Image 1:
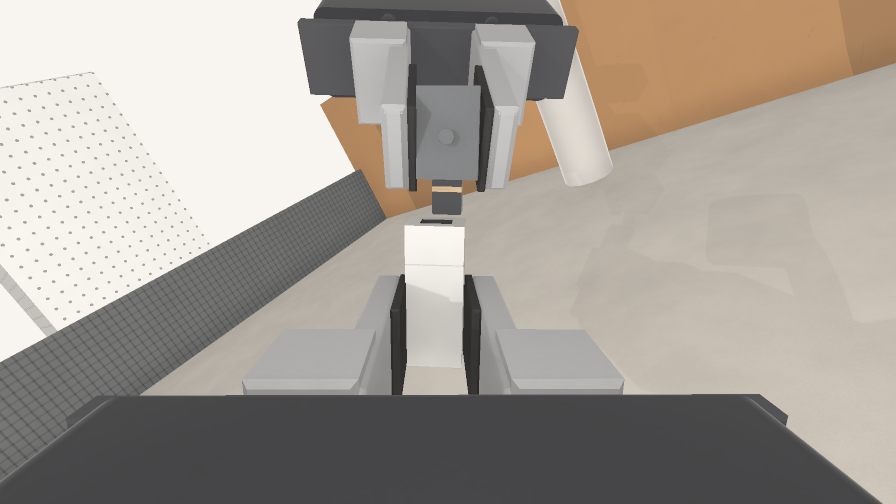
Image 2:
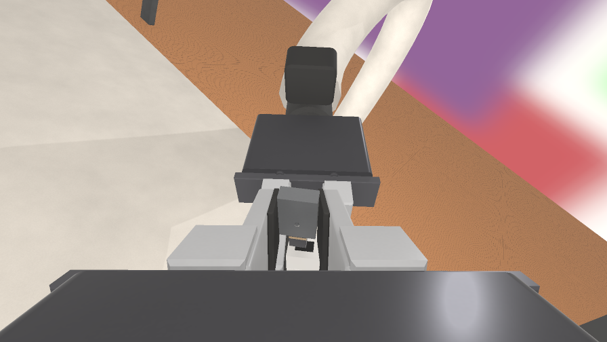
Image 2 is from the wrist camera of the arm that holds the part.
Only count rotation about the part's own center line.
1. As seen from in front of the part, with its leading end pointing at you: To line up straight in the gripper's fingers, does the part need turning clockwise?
Yes
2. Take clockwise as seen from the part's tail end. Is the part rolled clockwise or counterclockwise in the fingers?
Clockwise
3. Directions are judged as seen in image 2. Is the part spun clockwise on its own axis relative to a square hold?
Yes
